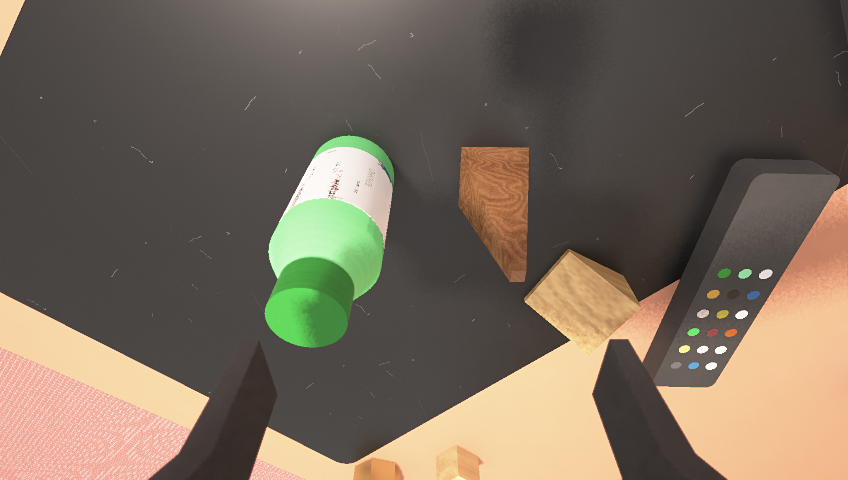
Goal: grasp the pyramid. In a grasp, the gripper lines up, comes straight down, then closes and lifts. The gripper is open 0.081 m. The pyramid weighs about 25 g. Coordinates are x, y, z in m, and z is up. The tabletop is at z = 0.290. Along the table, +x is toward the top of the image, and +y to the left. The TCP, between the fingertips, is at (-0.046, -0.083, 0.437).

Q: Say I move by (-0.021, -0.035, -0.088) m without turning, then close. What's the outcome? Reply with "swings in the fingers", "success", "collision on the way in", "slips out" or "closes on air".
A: success
